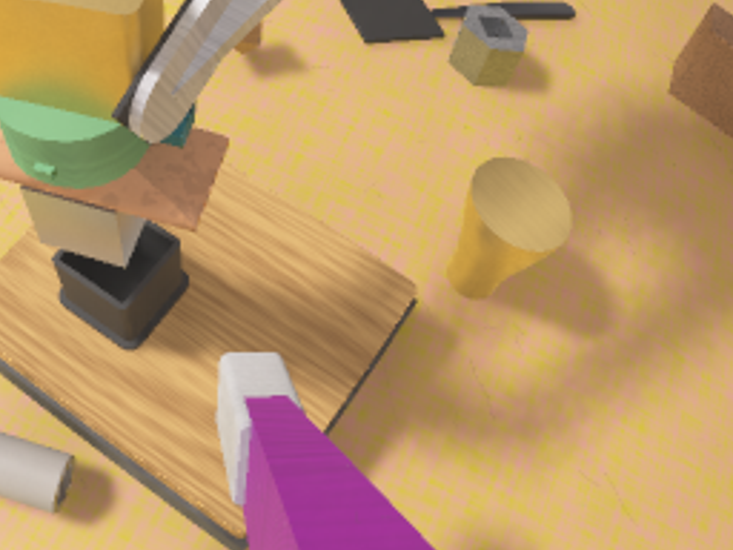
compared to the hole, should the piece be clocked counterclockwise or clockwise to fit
clockwise
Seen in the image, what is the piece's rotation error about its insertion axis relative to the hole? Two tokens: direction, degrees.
anticlockwise 18
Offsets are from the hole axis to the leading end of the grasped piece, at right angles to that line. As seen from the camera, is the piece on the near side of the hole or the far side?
near
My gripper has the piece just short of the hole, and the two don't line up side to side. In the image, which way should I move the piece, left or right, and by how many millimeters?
Right, 2.3 mm
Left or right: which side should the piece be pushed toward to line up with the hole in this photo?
right
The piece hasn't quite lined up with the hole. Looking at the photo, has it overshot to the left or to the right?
It has overshot to the left.
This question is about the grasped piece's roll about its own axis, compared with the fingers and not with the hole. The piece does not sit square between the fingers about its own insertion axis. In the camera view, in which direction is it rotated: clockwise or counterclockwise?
Counterclockwise
